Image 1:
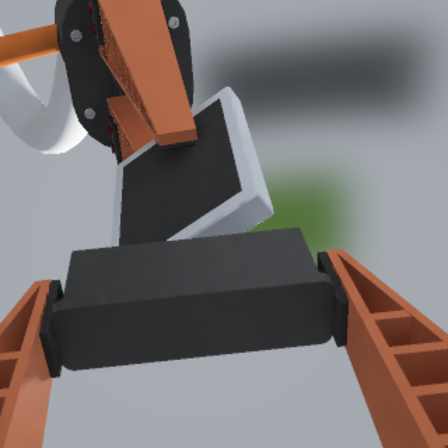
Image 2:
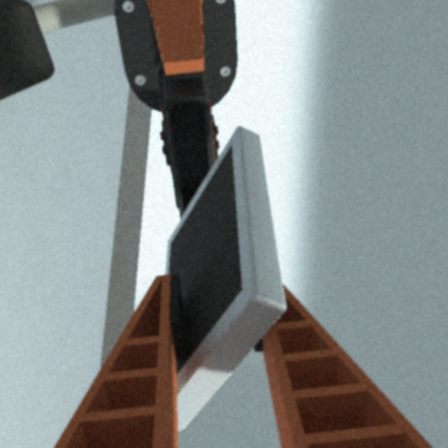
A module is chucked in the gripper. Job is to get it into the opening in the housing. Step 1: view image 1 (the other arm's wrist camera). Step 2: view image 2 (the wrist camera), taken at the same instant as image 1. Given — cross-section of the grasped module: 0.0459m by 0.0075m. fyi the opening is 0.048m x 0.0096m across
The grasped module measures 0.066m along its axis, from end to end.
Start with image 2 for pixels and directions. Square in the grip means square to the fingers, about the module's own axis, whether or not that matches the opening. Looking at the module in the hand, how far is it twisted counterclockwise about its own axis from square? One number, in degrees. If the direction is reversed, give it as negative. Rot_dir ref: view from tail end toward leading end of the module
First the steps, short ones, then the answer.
Across its leading end, its midline runs from (200, 187) to (220, 196)
Square in the fingers, that would run from (199, 192) to (221, 191)
So it's rolled about 32° clockwise
Answer: -32
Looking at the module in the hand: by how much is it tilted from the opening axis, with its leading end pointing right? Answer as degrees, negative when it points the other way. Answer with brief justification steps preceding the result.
Leading end at (210, 192)
50 mm back along its center line: (212, 315)
If it were straight, that would be at (230, 312)
The difference has a component of 17.8 px left
At about 4.4 px/mm, that's 17.8 / 4.4 = 4.0 mm
Its tail end leans asin(4.0 / 50) = 5° that way, so its leading end points right
Answer: 5
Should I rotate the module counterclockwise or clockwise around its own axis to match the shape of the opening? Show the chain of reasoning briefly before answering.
Across its leading end, its midline runs from (200, 187) to (220, 196)
Matched to the opening, that would run from (199, 192) to (221, 191)
So it's rolled about 32° clockwise
Answer: counterclockwise
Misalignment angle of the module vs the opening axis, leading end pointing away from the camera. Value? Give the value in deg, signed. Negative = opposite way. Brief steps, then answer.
If it were straight, the module would be seen about 33° from end-on
It's seen about 34° from end-on
Its tail end leans 34 - 33 = 1° away from the camera, so its leading end points towards the camera
Answer: -1
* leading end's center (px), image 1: (187, 254)
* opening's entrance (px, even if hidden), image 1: (188, 261)
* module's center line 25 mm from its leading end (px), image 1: (182, 201)
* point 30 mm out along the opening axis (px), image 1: (182, 201)
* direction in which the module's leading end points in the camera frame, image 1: [0.06, 0.58, -0.81]
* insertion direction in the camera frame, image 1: [0.07, 0.51, -0.86]
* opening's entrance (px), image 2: (194, 175)
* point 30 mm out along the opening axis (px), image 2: (201, 235)
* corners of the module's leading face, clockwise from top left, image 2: (238, 125), (259, 135), (187, 248), (168, 241)
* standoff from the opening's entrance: 10.0 mm
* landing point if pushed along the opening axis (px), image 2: (207, 174)
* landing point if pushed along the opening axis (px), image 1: (190, 277)
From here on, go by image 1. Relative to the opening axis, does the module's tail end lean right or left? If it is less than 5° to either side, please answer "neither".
neither
